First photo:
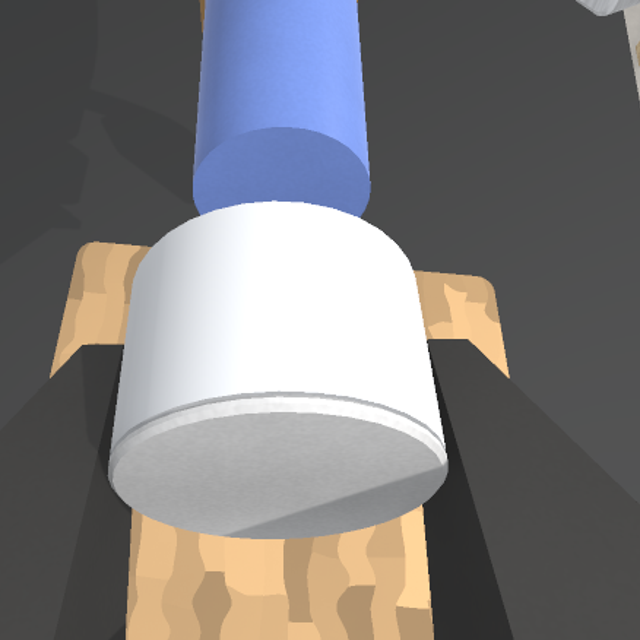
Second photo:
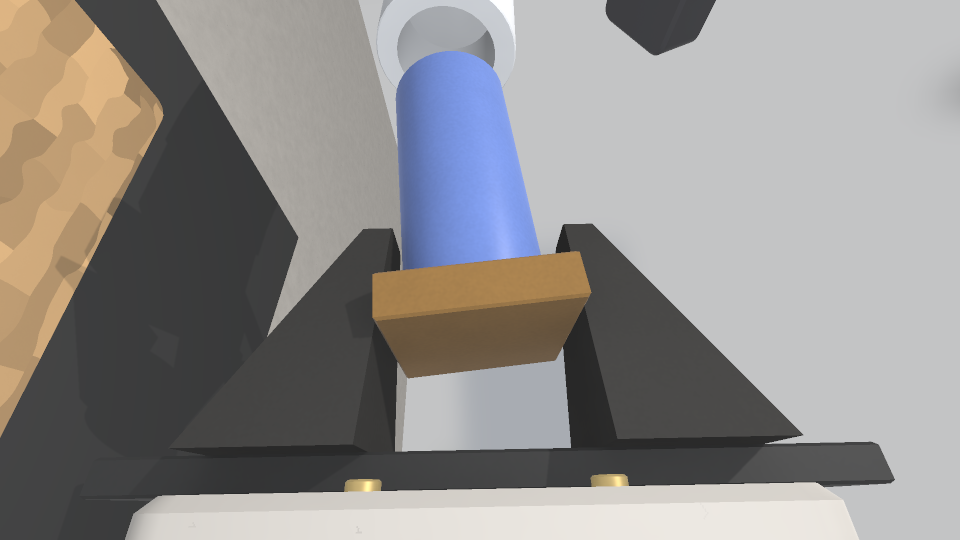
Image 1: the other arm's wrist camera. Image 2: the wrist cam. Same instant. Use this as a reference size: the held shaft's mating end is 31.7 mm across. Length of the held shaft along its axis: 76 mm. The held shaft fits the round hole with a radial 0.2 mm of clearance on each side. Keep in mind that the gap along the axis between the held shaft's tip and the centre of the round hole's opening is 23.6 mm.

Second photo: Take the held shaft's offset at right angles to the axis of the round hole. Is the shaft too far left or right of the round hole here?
right
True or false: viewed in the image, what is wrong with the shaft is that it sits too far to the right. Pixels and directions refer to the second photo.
True
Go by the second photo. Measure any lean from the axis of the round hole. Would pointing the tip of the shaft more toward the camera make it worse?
No
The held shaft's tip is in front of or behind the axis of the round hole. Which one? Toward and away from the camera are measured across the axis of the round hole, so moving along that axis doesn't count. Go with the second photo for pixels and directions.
In front
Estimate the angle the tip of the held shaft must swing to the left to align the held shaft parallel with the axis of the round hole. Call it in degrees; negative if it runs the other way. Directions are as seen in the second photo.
-8
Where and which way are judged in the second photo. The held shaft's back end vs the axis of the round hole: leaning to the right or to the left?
Right
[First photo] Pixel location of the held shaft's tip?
[281, 196]
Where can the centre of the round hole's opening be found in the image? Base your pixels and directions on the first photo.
[274, 308]
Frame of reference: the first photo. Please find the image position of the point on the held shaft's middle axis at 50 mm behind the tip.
[280, 8]
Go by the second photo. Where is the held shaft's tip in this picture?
[449, 101]
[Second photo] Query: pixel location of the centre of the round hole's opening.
[446, 56]
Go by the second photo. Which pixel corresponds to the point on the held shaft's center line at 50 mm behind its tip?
[468, 241]
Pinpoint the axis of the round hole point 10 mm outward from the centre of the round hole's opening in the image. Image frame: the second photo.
[444, 76]
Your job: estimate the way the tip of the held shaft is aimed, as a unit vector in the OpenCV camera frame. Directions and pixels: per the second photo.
[-0.12, -0.86, 0.49]
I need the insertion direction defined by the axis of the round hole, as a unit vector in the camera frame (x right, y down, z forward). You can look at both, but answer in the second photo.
[0.02, -0.88, 0.48]
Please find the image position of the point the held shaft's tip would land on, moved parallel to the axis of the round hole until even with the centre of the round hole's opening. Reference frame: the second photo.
[452, 51]
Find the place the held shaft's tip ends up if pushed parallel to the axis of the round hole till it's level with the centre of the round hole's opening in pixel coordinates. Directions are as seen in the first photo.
[284, 299]
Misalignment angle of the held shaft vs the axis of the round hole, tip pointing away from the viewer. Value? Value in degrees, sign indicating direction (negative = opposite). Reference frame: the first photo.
8
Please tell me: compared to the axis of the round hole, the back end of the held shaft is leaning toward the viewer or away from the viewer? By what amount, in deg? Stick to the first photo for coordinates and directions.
Toward, 8 degrees
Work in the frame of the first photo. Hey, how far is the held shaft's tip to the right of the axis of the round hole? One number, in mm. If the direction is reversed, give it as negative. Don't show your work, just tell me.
1.7
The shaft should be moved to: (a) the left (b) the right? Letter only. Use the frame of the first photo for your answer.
a
